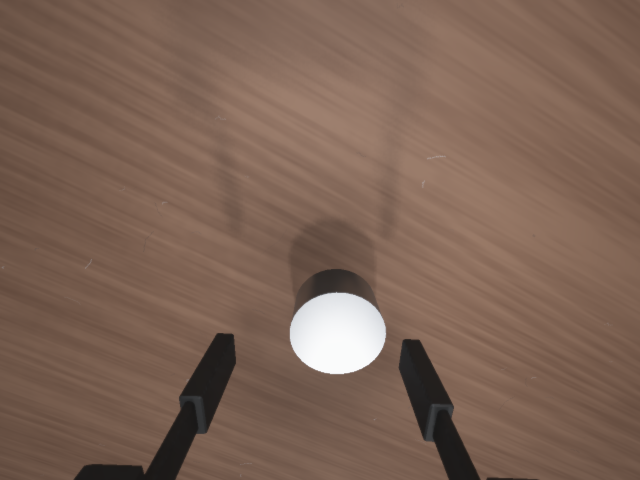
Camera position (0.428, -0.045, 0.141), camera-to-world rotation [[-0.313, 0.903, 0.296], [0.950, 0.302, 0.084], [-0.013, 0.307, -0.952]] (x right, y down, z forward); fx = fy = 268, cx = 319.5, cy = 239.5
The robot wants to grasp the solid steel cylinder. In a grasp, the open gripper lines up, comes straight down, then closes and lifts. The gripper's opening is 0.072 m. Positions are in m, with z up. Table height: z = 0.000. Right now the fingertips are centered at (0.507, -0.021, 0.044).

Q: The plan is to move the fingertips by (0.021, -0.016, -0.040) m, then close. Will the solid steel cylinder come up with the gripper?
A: No

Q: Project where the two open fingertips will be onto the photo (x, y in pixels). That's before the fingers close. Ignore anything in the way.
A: (223, 322) and (343, 326)

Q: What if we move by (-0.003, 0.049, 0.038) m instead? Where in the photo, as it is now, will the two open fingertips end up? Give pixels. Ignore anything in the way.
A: (351, 467) and (580, 475)

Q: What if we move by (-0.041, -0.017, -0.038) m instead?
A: (242, 227) and (381, 231)

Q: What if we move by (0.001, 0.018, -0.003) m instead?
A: (274, 355) and (433, 360)

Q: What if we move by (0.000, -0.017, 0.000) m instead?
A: (196, 337) and (363, 343)
